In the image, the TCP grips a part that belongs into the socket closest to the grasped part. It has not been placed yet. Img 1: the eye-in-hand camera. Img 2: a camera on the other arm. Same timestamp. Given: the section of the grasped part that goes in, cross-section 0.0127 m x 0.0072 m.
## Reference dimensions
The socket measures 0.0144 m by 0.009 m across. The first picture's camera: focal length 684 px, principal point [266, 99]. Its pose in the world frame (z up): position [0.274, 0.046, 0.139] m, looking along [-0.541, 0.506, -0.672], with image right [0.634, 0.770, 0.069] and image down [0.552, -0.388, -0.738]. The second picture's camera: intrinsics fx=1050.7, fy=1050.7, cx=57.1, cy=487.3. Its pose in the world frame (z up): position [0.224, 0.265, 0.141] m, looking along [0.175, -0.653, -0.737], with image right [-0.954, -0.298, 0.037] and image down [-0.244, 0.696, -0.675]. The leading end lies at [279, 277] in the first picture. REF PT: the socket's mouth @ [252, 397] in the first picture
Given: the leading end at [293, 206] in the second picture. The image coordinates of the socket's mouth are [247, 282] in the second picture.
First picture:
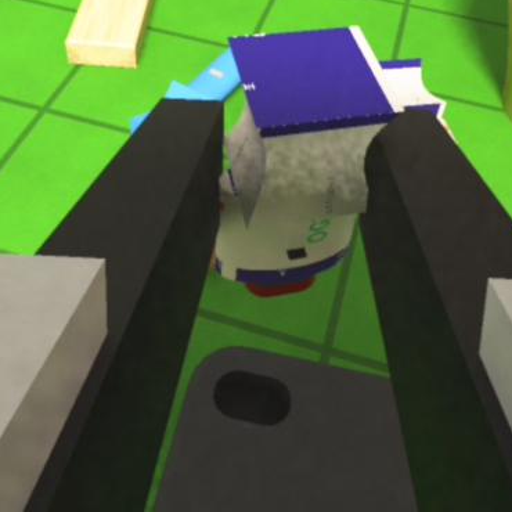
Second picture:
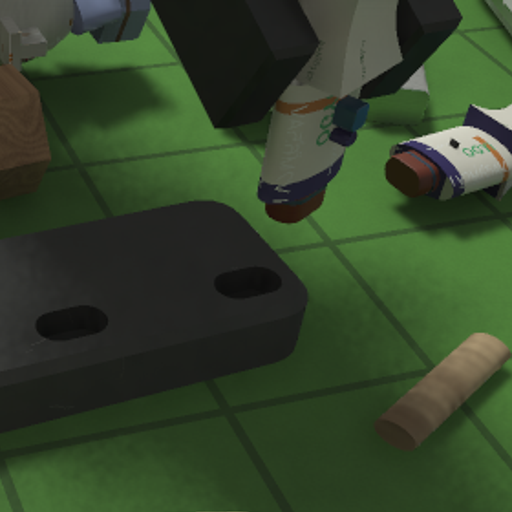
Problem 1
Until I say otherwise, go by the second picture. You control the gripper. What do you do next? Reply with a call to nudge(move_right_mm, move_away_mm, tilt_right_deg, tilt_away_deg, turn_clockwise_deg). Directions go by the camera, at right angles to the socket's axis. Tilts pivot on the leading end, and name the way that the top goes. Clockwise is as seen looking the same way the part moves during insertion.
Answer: nudge(-5.3, 9.0, 0, 0, 25)
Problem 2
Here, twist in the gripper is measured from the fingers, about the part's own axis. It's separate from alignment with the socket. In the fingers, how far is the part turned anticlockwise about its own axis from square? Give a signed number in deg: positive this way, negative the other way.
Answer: 17
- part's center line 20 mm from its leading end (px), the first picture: [290, 203]
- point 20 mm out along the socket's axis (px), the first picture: [259, 343]
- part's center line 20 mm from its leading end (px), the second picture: [317, 101]
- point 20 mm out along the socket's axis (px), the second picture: [266, 195]
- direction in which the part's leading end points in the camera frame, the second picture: [-0.03, 0.67, 0.74]
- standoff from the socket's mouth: 24.0 mm
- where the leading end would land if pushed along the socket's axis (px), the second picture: [268, 313]
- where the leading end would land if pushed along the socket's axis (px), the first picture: [269, 346]
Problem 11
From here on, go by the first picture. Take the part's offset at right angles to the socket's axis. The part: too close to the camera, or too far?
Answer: Too far
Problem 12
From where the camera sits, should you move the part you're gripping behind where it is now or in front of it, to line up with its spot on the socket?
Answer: In front
